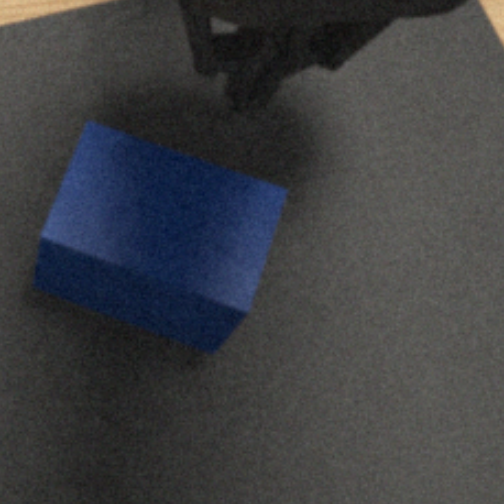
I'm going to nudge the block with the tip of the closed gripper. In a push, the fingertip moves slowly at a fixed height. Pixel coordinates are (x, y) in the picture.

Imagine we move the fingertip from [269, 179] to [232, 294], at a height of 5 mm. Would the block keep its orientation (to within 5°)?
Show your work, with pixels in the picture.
In the picture, it goes mostly down.
The center of mass is at [152, 241]. Projected to the push's height, it's at [143, 261].
The push's line passes right of the center of mass.
Pushing down, right of the center of mass, turns it clockwise.
Answer: No.
